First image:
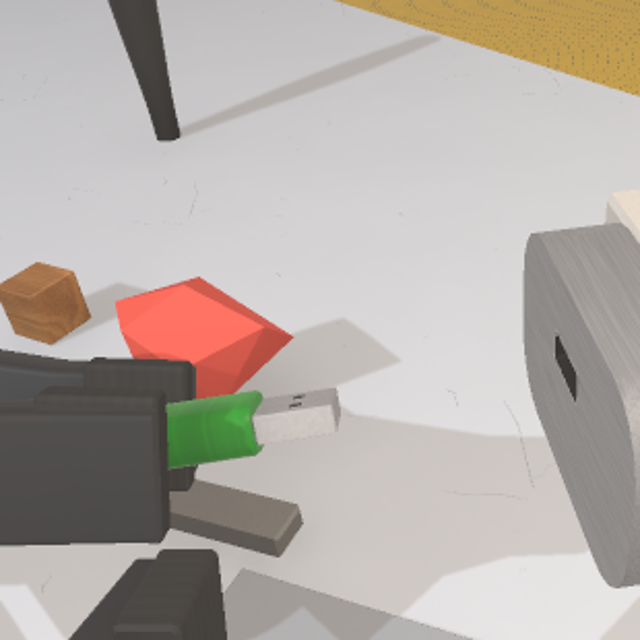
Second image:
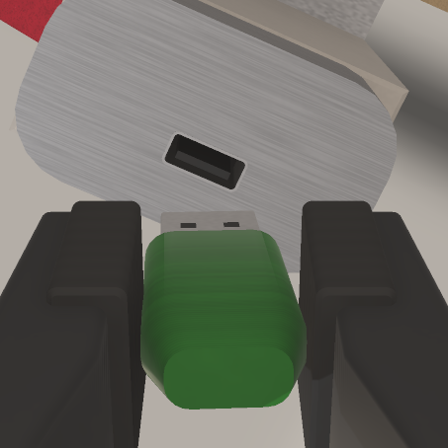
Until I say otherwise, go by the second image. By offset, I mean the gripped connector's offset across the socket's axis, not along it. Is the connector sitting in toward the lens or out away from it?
in

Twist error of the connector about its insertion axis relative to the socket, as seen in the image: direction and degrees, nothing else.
counterclockwise 24°

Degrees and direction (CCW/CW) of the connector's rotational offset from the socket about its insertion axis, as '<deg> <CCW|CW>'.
24 CCW

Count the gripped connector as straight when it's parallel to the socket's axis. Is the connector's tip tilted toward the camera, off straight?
No.

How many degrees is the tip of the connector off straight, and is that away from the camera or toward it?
2°, away from the camera

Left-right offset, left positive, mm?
-0.8 mm

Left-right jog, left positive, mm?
0.8 mm

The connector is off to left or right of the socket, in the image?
Right

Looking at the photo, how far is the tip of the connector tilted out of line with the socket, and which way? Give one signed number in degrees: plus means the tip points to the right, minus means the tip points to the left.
-3°

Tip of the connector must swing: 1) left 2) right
2
